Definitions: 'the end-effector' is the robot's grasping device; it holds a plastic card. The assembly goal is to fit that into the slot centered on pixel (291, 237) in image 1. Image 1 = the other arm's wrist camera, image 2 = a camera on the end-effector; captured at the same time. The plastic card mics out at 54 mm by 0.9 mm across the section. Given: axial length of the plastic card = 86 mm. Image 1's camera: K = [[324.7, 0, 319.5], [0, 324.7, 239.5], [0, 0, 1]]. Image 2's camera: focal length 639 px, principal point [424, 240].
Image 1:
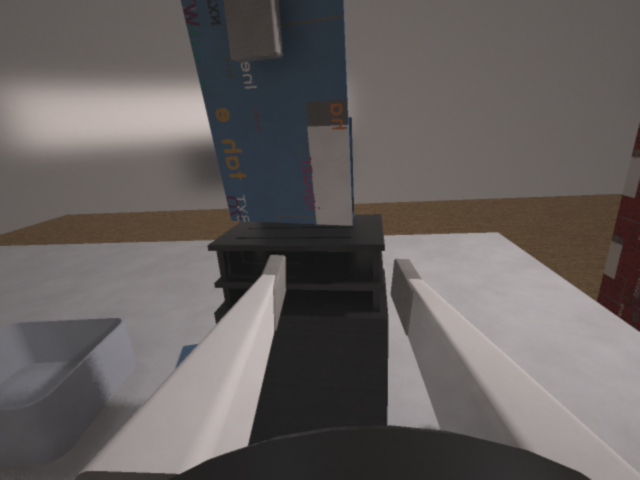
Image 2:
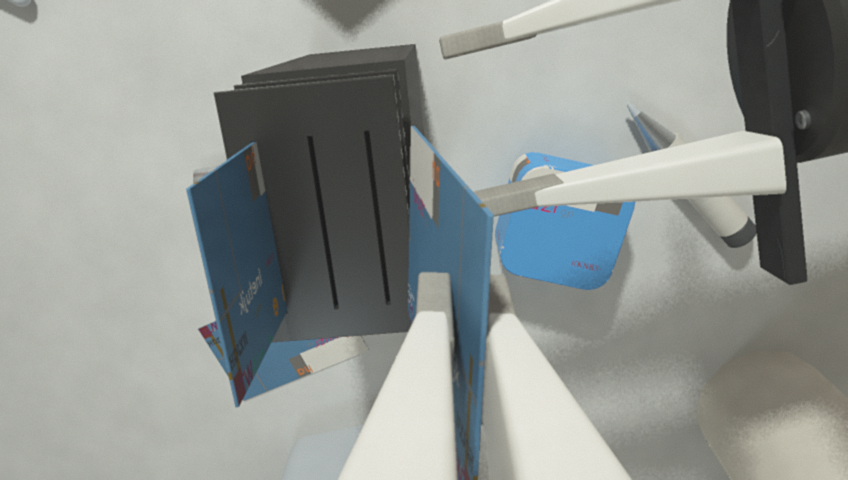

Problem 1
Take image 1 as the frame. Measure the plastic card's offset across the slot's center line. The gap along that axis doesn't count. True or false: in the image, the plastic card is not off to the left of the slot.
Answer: False
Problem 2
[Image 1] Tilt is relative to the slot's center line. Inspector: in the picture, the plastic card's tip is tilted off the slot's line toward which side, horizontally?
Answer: Right
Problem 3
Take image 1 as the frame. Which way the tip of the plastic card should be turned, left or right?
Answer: It should be turned to the left.
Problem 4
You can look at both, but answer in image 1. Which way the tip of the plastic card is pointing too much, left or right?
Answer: It points too much to the right.
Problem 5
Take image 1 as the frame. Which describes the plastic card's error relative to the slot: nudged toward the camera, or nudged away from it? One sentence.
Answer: It's nudged toward the camera.
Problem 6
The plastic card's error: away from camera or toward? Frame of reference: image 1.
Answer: Toward the camera.
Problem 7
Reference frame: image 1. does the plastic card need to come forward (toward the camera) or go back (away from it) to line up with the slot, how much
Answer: back, 11 mm
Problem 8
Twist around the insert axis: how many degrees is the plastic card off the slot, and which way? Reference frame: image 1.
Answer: 7°, clockwise
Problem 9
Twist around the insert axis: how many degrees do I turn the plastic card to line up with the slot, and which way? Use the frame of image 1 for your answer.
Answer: 7°, counterclockwise
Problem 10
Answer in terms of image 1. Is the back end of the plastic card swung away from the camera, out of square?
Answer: No
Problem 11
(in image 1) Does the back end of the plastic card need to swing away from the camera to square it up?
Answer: Yes
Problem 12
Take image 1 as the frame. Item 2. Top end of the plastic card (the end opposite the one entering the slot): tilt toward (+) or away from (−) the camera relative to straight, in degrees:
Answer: 9°
